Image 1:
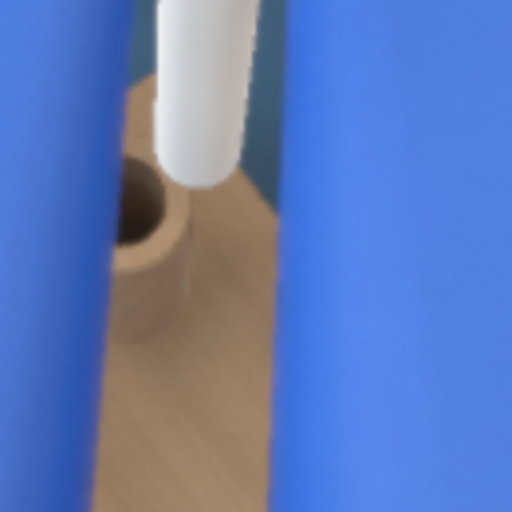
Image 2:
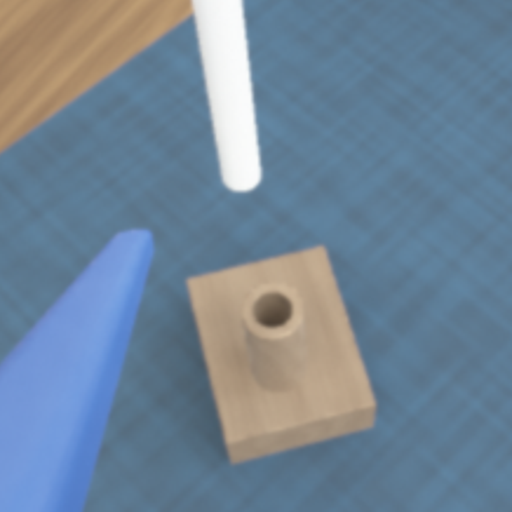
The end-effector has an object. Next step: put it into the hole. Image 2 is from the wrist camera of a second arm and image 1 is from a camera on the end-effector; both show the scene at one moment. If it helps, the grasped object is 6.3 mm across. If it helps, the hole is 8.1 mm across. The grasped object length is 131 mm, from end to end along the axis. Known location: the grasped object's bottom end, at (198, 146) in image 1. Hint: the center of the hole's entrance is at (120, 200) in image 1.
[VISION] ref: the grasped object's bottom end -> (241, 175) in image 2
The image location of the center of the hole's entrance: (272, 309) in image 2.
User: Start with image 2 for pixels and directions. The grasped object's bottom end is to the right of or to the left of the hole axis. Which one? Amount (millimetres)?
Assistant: Left, 2.6 mm

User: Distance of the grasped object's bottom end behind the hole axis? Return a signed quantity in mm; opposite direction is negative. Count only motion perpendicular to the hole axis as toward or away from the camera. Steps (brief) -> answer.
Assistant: Image 2: tip at (241, 175), hole at (272, 309)
Image 1: tip at (198, 146), hole at (120, 200)
Let g be the gap along the axis, d the offset away from image 2's camera, and s the offset to the right in image 2
s ≈ -2.6 mm
In image 2 it looks 23.1 mm out along the axis: 0.46 g + 0.89 d + 0.01 s = 23.1
In image 1 it looks 3.7 mm out along the axis: 0.26 g - 0.86 d - 0.45 s = 3.7
Solving: g = 35.3 mm, d = 7.7 mm
Answer: 7.7

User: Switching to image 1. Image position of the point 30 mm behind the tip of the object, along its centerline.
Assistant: (207, 15)

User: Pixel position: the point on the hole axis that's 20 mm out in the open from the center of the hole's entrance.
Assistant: (118, 134)

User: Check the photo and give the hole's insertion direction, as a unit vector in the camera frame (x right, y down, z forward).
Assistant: [0.04, 0.43, 0.90]

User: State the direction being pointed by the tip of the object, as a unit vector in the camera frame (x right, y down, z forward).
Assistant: [0.03, 0.43, 0.90]

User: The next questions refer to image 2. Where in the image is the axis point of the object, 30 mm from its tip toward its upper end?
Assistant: (223, 51)

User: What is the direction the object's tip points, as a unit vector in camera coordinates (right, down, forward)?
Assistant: [0.04, 0.48, 0.88]

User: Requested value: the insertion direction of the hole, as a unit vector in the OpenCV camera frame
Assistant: [0.04, 0.48, 0.88]

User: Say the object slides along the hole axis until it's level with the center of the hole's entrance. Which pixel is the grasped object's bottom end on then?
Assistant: (255, 277)

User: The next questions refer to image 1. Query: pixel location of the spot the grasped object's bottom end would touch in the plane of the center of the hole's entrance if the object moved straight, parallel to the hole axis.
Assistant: (191, 263)

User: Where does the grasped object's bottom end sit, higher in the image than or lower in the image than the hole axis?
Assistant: Lower

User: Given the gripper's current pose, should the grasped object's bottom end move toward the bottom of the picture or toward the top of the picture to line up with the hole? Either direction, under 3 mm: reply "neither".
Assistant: Up
